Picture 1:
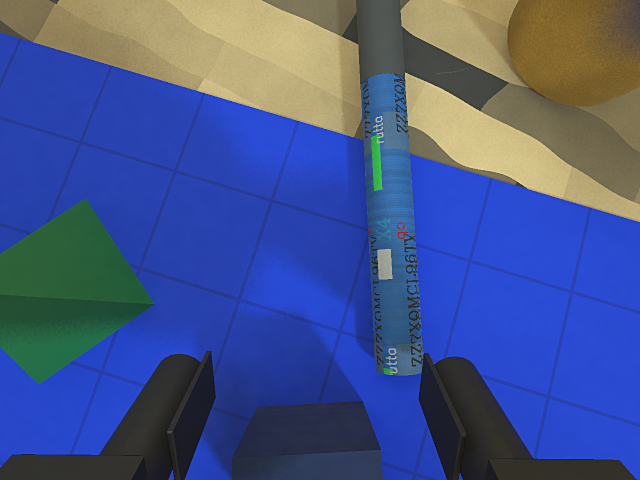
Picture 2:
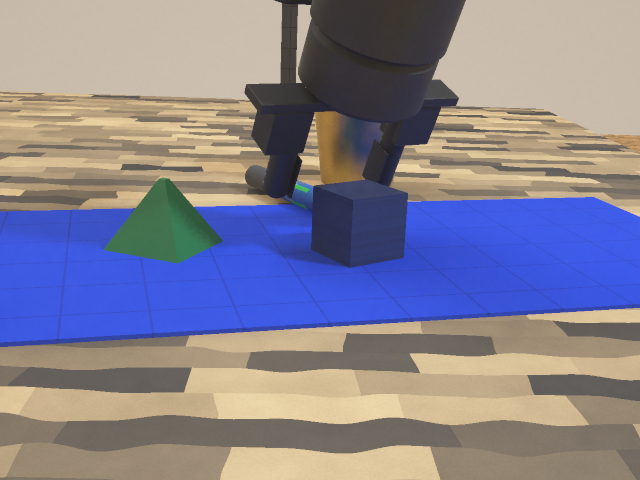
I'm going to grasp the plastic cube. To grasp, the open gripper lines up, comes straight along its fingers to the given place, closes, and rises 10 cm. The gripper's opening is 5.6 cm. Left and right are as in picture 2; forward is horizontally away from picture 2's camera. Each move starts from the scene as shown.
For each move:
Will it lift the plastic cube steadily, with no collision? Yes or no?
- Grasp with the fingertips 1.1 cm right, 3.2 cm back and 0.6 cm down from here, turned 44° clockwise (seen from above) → No
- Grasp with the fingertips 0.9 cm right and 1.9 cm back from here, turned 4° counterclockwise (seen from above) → Yes
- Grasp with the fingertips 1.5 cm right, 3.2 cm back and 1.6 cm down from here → Yes
